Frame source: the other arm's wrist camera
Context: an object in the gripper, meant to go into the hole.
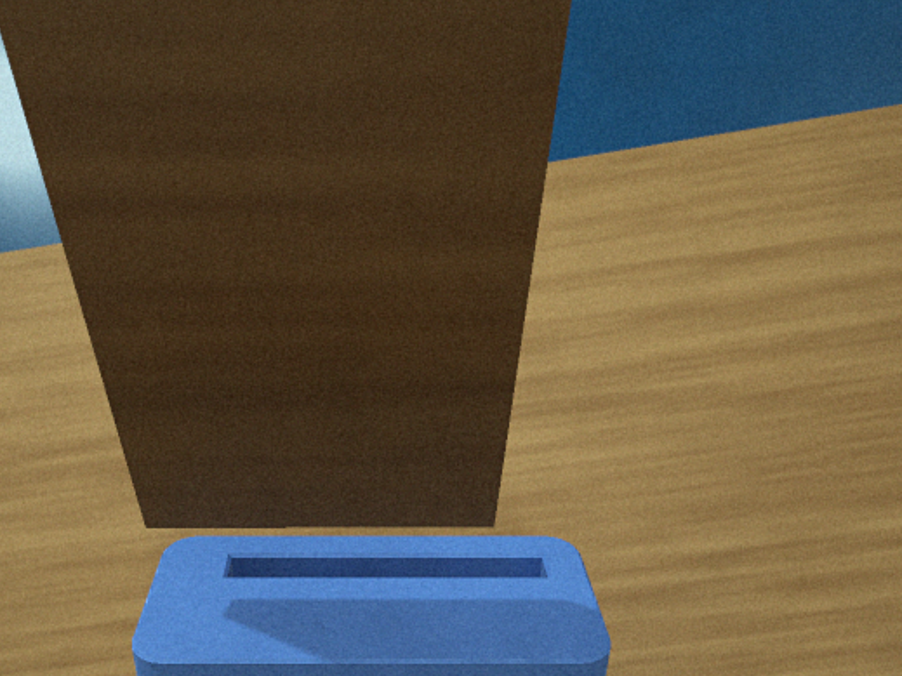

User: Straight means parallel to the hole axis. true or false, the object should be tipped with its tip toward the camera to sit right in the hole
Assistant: true
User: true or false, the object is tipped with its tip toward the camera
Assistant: false
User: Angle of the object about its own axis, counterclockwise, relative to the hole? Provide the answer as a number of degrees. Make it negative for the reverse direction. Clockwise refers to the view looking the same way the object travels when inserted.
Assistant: 0
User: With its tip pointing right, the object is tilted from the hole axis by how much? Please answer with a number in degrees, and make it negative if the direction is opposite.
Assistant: 1
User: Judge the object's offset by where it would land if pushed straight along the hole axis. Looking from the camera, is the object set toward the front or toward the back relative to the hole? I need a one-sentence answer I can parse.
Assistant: It is set toward the front.
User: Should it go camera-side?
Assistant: No.
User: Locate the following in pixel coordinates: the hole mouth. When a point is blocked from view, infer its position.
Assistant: [387, 565]
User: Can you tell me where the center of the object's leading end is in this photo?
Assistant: [320, 517]
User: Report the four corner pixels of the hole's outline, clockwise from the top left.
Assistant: [231, 554], [542, 554], [548, 575], [226, 575]
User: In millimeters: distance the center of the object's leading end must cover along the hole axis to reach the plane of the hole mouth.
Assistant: 10 mm
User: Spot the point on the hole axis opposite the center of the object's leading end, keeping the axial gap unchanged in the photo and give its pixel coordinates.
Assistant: [388, 484]
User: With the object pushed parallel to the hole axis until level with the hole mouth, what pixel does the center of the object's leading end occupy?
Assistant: [323, 600]
